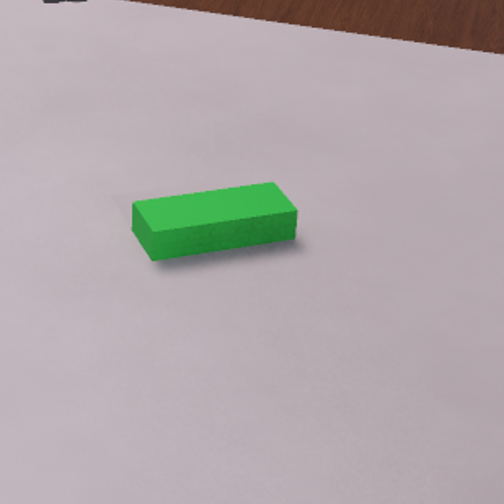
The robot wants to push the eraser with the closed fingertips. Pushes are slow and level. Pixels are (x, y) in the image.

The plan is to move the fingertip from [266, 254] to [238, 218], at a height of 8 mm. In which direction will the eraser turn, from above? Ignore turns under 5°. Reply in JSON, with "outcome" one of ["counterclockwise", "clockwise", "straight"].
{"outcome": "counterclockwise"}

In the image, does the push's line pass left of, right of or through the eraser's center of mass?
Right of it

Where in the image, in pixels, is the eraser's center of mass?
[214, 220]

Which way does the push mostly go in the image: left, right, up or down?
up
